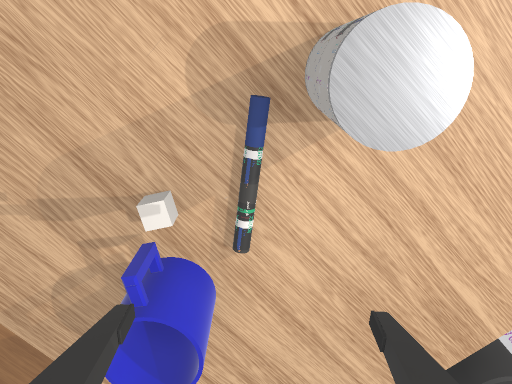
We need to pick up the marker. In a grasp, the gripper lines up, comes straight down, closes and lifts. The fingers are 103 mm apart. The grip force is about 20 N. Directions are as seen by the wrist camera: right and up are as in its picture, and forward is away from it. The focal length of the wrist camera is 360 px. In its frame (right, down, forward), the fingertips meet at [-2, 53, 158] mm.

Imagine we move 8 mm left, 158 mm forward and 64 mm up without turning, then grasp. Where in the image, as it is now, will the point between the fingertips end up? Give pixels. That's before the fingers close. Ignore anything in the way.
[245, 179]

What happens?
It's held firmly, and lifts cleanly.

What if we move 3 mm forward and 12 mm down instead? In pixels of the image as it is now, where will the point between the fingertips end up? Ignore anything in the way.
[252, 337]

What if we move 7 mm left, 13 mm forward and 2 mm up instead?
[237, 300]

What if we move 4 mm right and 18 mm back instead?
[261, 328]

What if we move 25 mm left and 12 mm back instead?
[190, 323]
